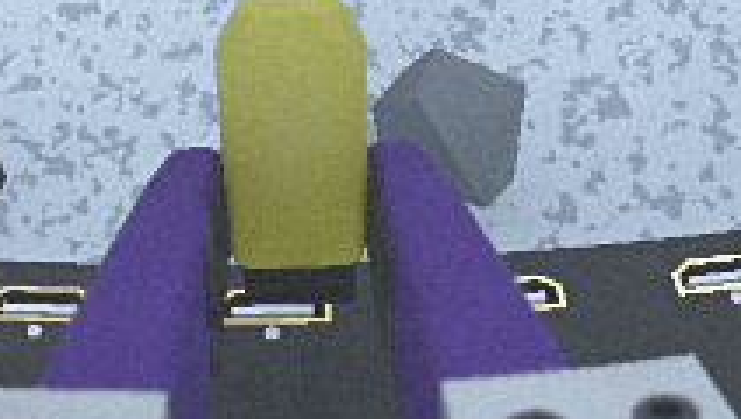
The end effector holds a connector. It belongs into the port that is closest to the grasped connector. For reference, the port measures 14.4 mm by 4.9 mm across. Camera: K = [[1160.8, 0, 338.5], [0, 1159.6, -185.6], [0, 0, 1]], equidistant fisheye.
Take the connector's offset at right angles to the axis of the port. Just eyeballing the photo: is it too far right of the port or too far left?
It's too far right.

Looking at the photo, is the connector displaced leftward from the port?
No

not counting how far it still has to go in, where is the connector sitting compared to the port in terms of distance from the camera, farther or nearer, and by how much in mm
nearer, 5 mm

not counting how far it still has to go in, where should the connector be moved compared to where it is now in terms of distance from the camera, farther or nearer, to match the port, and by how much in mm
farther, 5 mm

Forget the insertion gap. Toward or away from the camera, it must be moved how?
Away from the camera
